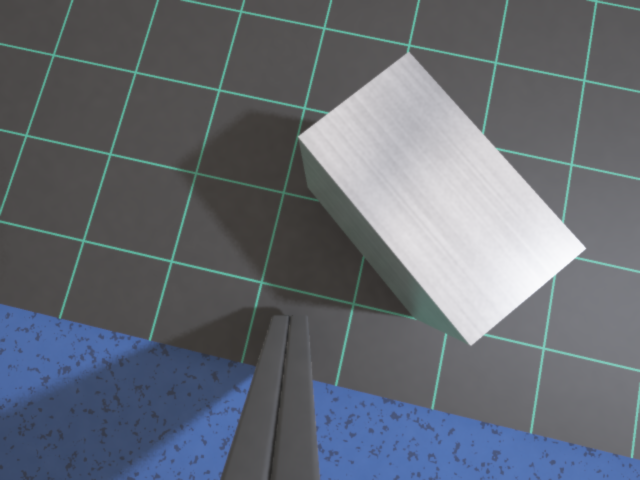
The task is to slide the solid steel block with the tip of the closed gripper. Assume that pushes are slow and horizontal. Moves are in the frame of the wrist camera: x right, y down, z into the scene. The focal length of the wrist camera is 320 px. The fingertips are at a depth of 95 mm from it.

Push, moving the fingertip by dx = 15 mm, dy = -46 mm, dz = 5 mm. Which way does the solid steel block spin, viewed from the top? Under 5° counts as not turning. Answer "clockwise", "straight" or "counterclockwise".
clockwise
